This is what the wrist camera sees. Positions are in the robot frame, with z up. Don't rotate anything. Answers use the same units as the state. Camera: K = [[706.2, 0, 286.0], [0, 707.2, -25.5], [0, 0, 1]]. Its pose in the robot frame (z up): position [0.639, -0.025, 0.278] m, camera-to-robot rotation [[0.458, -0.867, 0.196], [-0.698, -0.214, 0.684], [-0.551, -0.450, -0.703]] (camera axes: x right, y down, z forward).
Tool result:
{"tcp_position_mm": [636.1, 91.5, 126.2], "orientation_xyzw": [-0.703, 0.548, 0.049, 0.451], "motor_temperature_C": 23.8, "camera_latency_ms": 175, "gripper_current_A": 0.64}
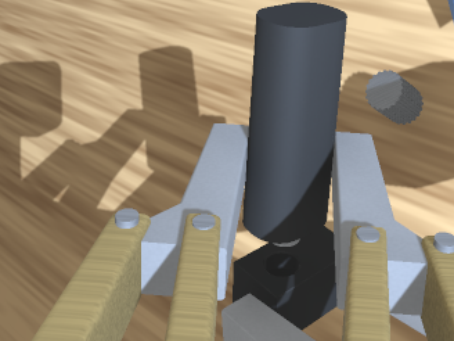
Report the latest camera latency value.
175 ms
